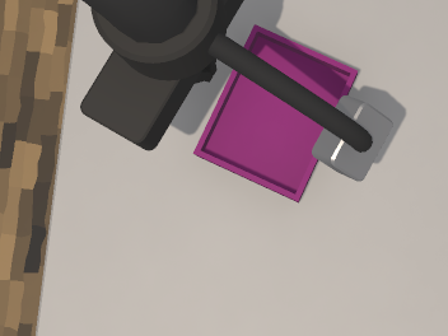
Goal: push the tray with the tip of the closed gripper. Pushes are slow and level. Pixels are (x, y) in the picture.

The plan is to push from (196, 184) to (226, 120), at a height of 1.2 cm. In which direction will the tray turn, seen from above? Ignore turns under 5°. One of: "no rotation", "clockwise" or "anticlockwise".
clockwise

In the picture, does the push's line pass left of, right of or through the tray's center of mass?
Left of it

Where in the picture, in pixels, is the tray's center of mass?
(276, 114)

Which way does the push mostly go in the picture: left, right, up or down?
up
